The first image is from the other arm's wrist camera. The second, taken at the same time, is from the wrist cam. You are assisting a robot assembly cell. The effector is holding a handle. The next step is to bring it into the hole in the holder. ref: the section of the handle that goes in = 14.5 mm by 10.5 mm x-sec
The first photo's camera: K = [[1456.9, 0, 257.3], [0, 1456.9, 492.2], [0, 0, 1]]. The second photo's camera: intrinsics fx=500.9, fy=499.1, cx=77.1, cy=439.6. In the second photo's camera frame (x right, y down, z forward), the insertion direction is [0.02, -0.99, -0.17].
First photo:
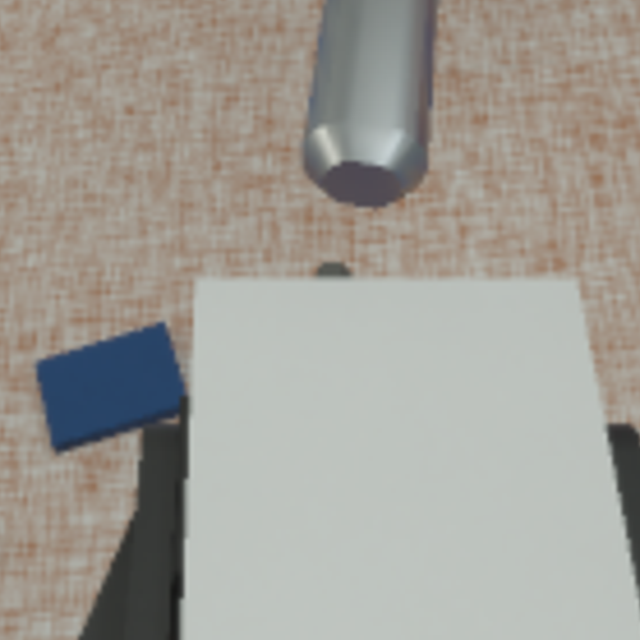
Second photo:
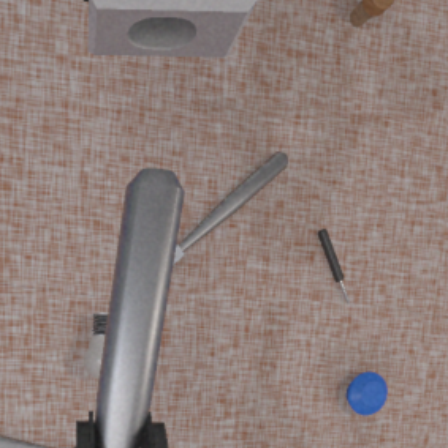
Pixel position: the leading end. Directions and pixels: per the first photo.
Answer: [361, 185]
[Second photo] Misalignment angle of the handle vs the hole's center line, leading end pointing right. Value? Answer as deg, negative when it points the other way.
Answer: 7
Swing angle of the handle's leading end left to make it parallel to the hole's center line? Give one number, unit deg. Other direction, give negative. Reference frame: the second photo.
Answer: 7
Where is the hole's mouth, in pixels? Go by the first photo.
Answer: [387, 338]
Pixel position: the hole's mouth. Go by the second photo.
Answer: [161, 34]
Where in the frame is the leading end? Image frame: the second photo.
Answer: [157, 173]
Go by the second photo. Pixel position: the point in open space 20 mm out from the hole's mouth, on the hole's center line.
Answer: [157, 130]
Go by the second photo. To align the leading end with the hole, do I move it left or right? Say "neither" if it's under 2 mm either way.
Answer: neither
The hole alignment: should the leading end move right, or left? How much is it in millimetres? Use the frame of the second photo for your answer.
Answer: 0.4 mm left
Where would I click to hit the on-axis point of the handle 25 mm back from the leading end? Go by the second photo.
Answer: [141, 278]
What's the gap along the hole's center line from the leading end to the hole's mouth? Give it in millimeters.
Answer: 28.0 mm
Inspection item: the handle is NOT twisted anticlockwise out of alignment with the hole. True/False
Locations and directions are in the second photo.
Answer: False
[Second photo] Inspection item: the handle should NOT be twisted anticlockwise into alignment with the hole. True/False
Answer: True
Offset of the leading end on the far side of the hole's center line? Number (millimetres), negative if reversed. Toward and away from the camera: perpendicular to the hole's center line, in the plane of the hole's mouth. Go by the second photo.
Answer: 4.4
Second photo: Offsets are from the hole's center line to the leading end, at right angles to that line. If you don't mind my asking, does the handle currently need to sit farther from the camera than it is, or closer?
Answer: closer
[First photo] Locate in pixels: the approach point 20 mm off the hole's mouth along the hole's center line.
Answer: [376, 203]
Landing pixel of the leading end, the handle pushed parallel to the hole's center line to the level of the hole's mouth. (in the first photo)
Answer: [373, 368]
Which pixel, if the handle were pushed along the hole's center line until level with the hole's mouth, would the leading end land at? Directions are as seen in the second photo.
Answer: [163, 45]
